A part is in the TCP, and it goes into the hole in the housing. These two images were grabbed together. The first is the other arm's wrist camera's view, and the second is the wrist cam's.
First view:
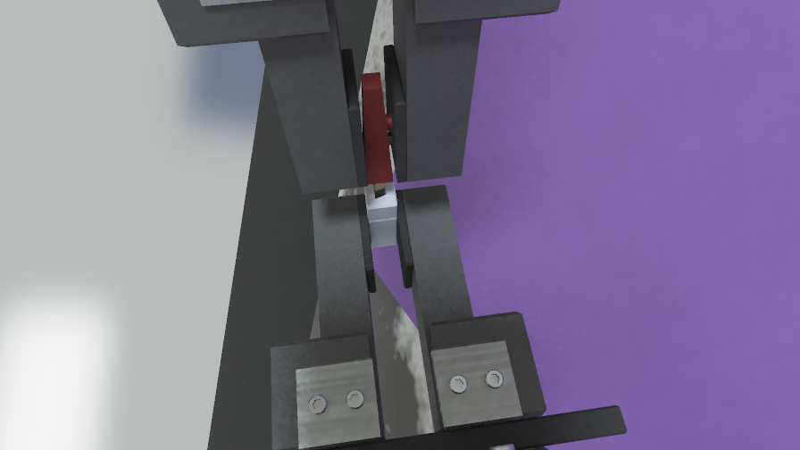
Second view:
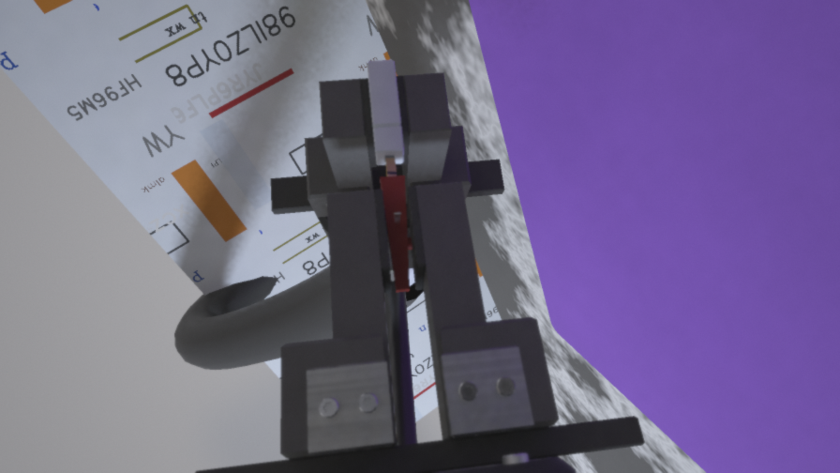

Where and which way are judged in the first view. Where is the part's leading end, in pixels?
(379,183)
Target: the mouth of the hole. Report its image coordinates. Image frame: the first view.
(379,189)
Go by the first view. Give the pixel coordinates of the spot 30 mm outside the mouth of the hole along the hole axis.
(375,117)
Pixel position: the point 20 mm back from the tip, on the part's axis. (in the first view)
(375,135)
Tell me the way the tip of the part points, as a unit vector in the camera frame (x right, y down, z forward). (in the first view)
[0.00, 0.43, 0.90]
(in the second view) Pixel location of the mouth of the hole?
(389,158)
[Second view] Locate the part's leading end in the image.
(390,160)
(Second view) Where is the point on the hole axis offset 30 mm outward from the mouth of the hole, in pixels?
(400,261)
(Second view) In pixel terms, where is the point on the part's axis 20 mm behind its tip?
(396,229)
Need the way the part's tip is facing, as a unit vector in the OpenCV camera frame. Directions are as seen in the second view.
[-0.10, -0.96, 0.25]
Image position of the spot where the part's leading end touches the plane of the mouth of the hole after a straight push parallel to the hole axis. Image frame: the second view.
(389,156)
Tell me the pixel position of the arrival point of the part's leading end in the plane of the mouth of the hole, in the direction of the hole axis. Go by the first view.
(379,185)
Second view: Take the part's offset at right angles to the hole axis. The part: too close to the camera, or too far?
Too close
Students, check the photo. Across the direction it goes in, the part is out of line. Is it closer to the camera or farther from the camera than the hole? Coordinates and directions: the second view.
Closer
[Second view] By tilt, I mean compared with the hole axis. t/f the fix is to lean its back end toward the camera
false
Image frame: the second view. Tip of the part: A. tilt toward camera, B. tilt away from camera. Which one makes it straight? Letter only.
A
